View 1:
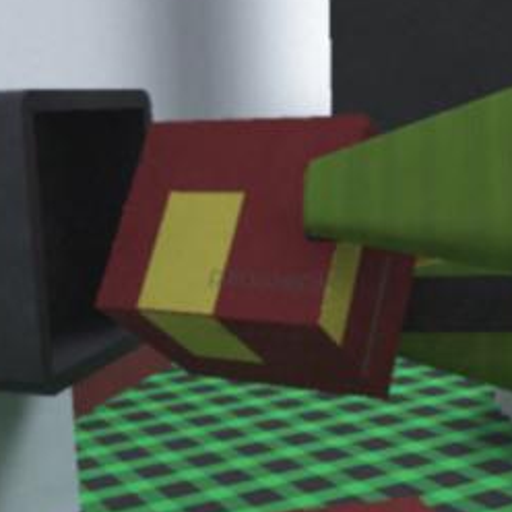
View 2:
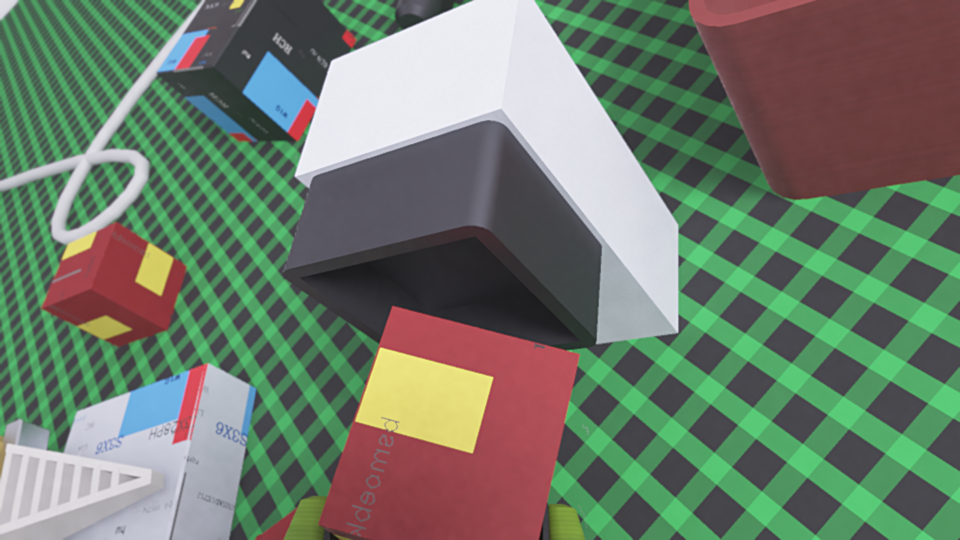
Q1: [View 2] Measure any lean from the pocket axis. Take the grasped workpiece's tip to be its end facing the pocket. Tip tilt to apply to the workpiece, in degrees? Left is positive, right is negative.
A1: +7°
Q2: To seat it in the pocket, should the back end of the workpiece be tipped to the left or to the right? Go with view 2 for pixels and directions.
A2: right
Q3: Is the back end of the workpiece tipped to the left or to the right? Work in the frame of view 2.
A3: left
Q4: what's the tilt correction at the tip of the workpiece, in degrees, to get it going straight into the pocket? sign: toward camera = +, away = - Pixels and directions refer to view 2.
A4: -6°
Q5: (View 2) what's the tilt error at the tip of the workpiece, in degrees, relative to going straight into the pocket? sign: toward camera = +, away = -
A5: +6°
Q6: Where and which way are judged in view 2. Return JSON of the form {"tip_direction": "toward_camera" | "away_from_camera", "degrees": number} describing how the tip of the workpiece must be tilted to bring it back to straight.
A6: {"tip_direction": "away_from_camera", "degrees": 6}
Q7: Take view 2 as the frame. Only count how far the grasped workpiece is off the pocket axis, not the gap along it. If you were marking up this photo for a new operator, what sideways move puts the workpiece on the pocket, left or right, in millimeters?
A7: Left, 8 mm
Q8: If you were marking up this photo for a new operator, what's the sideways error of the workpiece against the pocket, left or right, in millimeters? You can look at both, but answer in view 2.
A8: Right, 8 mm
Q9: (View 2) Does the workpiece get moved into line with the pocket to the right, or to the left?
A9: left
